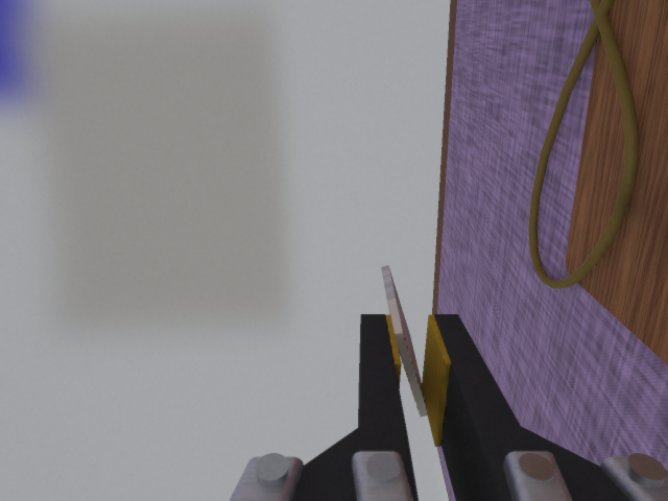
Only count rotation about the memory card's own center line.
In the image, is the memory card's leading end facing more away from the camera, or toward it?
away

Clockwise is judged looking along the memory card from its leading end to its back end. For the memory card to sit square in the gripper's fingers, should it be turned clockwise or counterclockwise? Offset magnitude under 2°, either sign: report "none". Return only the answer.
counterclockwise
